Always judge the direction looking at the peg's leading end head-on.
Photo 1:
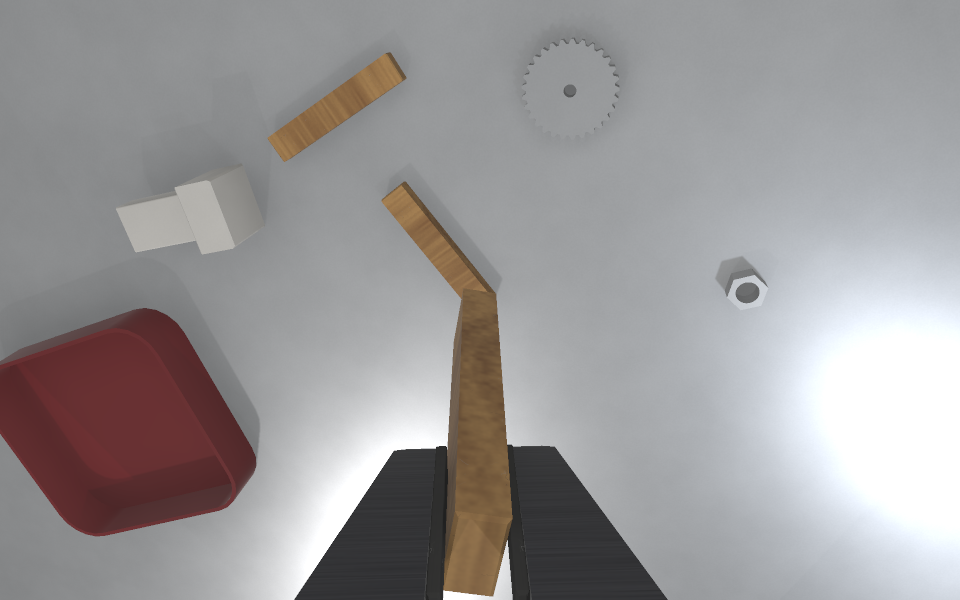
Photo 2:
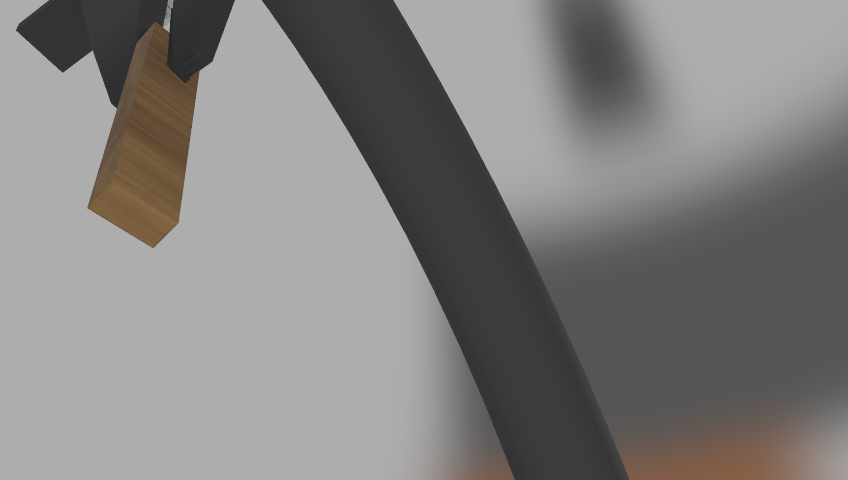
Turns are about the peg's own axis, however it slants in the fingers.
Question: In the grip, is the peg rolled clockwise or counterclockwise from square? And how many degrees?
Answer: 11° counterclockwise
